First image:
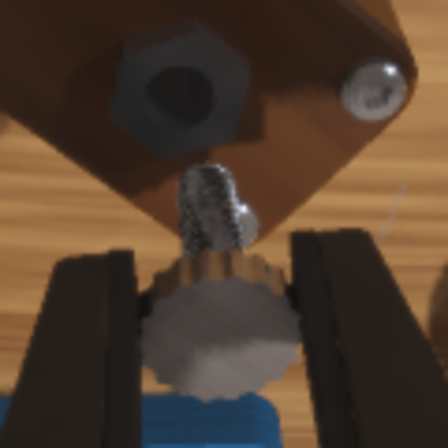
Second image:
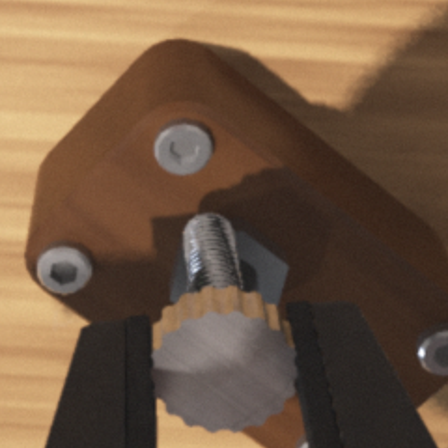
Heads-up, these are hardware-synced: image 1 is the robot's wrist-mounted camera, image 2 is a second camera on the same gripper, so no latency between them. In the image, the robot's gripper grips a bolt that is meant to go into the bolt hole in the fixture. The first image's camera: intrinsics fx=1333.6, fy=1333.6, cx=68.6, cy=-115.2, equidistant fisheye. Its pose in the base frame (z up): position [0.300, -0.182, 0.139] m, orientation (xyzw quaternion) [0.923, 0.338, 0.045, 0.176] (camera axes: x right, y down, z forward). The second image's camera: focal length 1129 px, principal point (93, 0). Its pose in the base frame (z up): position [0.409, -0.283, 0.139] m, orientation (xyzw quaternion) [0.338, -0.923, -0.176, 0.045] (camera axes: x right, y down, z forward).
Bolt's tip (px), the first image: (205, 186)
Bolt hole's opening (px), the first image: (179, 98)
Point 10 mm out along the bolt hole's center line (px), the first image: (183, 151)
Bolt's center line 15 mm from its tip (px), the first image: (214, 276)
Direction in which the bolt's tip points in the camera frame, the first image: [0.04, -0.36, 0.93]
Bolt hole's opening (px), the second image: (228, 283)
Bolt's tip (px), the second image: (208, 233)
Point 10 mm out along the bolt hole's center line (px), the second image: (235, 335)
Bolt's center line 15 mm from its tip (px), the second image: (217, 313)
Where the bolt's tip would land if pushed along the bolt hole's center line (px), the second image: (207, 220)
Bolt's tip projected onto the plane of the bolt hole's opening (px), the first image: (204, 171)

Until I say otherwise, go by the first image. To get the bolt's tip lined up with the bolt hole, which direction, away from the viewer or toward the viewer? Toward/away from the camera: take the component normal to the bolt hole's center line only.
Toward
